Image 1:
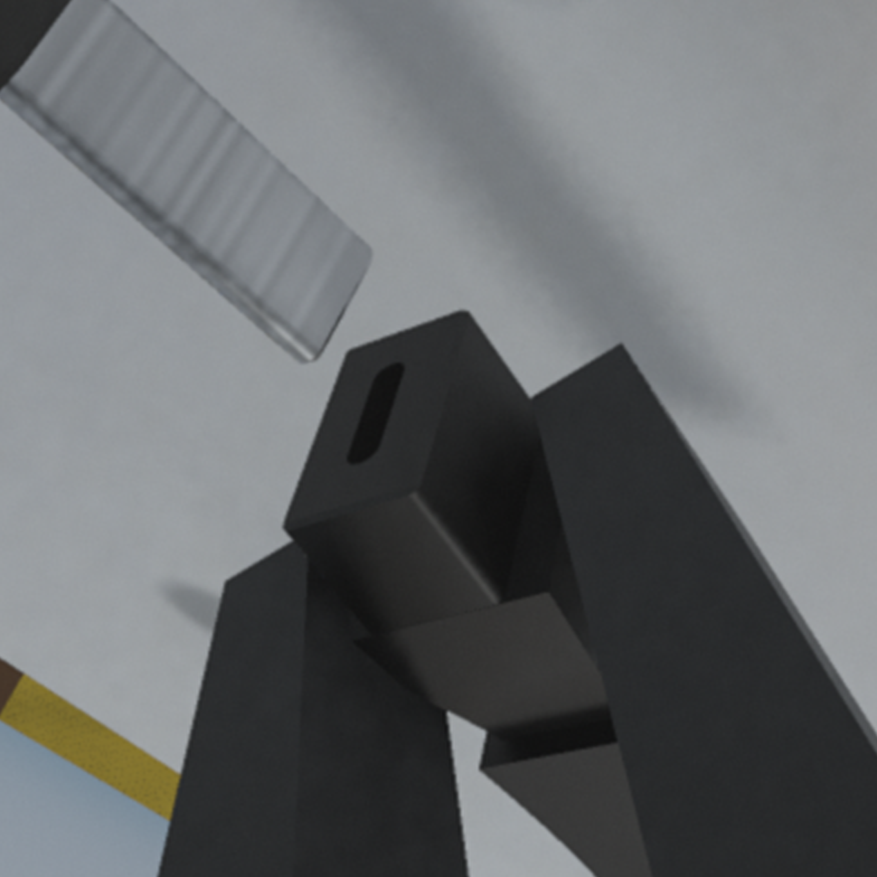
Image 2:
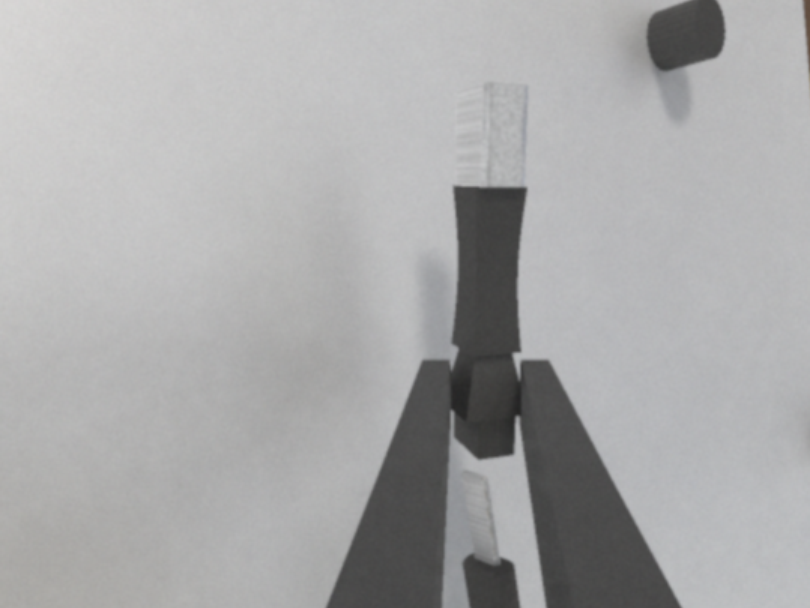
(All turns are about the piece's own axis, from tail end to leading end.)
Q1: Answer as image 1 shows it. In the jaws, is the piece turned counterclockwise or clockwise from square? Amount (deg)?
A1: 21.8° clockwise
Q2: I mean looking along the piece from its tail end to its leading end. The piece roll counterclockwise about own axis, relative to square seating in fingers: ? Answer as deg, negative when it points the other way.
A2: 21.8
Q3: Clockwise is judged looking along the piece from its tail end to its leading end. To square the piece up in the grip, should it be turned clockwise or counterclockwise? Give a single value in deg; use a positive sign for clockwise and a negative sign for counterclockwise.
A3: 21.8
